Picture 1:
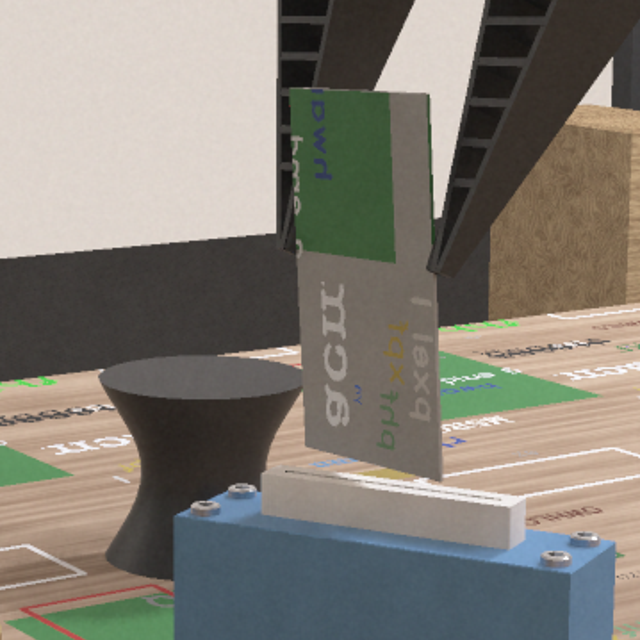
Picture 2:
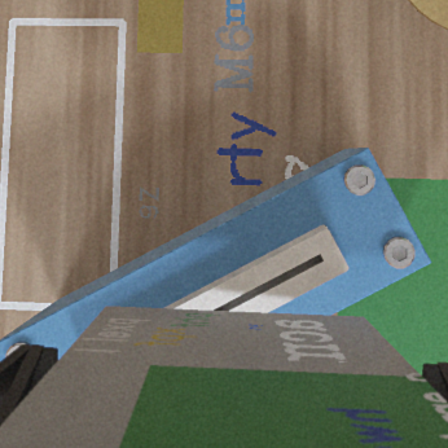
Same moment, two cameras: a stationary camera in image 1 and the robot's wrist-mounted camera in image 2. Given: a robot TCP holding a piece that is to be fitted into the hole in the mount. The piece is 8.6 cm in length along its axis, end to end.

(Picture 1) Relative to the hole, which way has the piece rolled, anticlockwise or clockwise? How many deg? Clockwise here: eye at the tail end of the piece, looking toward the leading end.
30 degrees clockwise

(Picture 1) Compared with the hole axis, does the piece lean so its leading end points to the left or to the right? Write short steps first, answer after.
Leading end at (371, 463)
50 mm back along its center line: (363, 248)
If it were straight, that would be at (375, 249)
The difference has a component of 12.1 px to the left
At about 4.4 px/mm, that's 12.1 / 4.4 = 2.7 mm
Its tail end leans asin(2.7 / 50) = 3° that way, so its leading end points to the right
Answer: Right

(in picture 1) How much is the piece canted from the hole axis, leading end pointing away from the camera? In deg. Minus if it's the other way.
-2

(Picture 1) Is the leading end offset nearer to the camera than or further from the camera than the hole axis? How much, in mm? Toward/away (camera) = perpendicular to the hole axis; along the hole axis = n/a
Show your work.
Picture 1: leading end at (371, 463), hole at (391, 485)
Picture 2: leading end at (234, 313), hole at (209, 316)
Let g be the gap along the axis, d the offset away from picture 1's camera, and s the offset to the right in picture 1
s ≈ -4.6 mm
In picture 1 it looks 4.8 mm out along the axis: 0.97 g + 0.25 d = 4.8
In picture 2 it looks 4.6 mm across the axis (right is positive): 0.96 d - 0.29 s = 4.6
Solving: g = 4.1 mm, d = 3.4 mm
Answer: 3.4 mm further
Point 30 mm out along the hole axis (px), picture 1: (393, 357)
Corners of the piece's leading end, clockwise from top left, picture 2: (112, 306), (356, 316), (356, 320), (112, 310)
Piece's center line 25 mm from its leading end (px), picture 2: (236, 338)
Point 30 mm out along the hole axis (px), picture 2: (196, 352)
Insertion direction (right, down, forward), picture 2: [0.08, 0.12, 0.99]
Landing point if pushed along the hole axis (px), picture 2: (235, 309)
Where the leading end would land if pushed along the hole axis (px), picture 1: (371, 481)

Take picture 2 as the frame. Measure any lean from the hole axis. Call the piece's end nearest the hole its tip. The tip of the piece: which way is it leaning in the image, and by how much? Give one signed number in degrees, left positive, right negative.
3°

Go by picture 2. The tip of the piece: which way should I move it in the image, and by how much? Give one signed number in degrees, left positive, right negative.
-3°
